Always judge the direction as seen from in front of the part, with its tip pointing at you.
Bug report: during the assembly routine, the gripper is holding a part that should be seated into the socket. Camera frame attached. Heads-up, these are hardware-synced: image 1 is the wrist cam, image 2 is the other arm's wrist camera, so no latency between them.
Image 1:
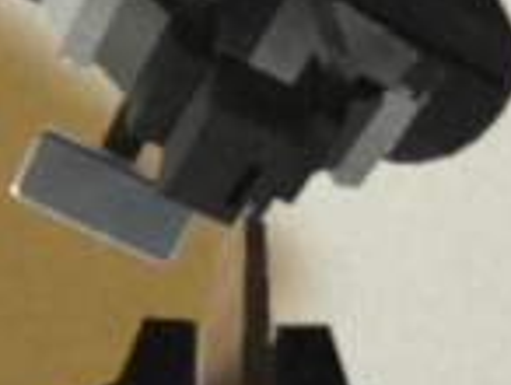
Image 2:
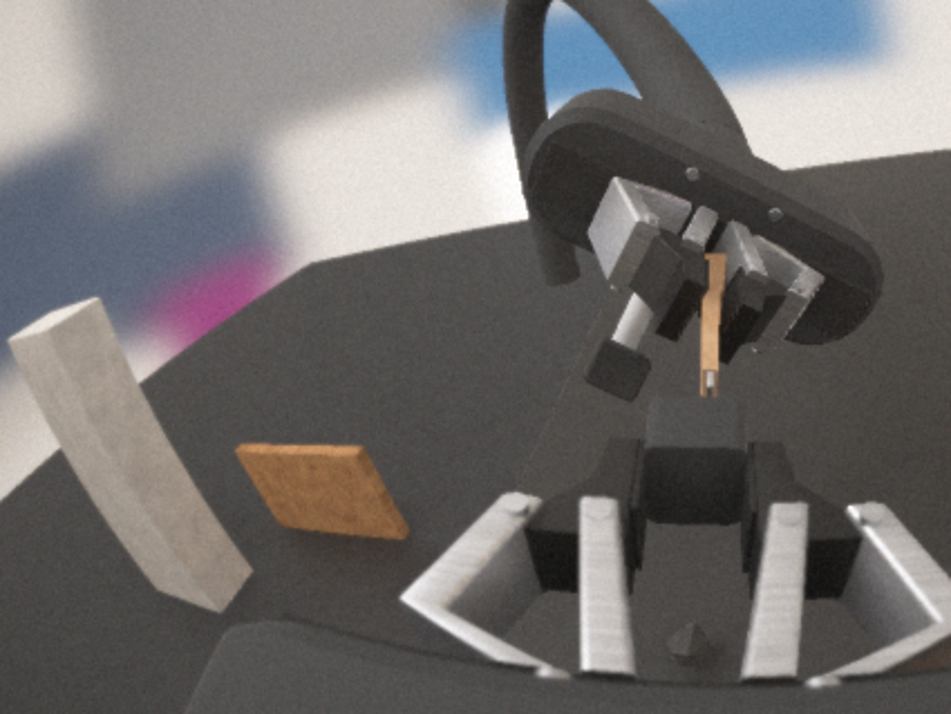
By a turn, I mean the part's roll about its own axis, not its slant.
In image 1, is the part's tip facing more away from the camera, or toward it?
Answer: Away
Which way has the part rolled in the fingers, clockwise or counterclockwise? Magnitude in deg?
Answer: Counterclockwise, 26 deg
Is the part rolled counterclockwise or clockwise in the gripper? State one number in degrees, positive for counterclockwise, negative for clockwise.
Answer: +26
